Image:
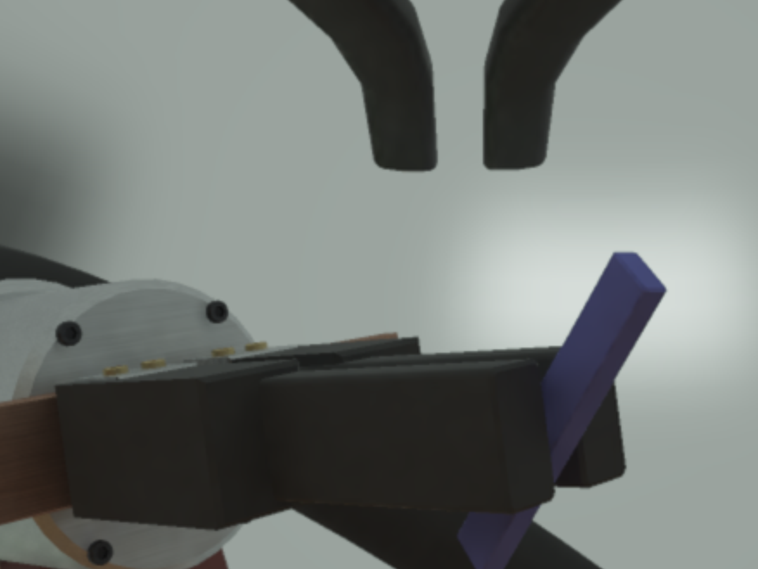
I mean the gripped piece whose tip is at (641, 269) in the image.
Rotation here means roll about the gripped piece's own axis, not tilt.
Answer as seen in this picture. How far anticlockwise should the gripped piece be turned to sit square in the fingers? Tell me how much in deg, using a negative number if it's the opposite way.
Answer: 12

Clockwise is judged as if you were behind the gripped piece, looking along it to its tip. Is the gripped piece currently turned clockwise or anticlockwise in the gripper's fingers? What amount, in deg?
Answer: 12 degrees anticlockwise
